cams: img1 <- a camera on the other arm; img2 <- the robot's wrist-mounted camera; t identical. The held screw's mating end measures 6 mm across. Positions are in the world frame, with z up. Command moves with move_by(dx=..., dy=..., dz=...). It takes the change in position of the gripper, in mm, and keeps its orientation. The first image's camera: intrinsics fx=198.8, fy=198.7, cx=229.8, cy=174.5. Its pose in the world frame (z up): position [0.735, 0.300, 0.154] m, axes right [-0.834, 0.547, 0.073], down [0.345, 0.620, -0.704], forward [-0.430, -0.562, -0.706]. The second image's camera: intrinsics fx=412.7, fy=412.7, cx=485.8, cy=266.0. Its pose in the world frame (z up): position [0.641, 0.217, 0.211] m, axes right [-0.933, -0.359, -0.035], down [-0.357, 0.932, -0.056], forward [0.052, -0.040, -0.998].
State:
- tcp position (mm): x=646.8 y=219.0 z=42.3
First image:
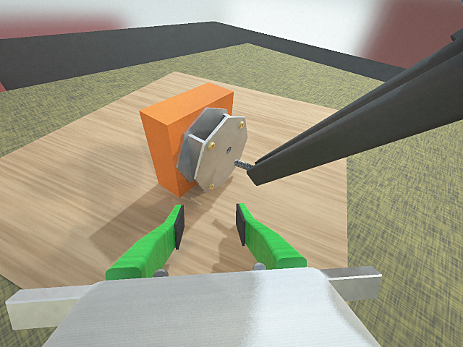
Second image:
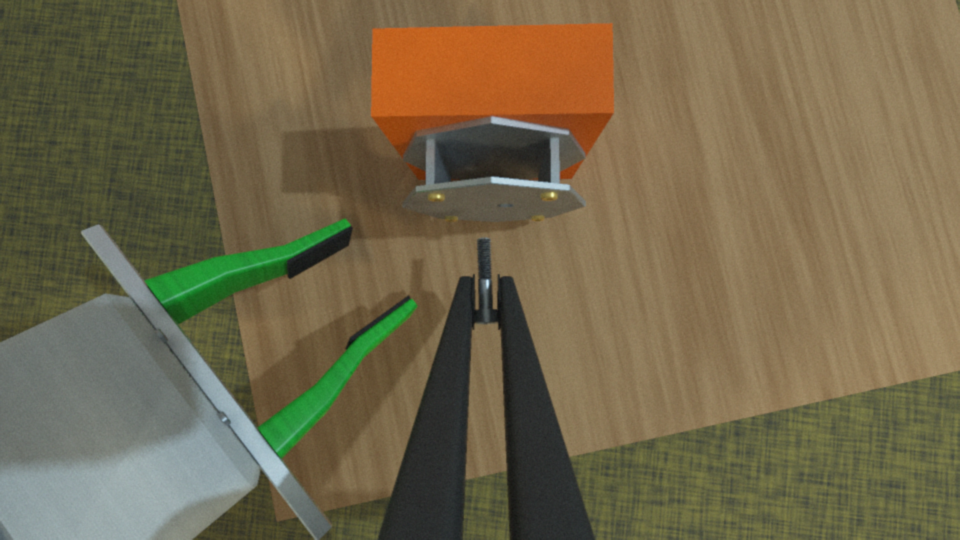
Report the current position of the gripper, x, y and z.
x=646.8 y=219.0 z=42.3
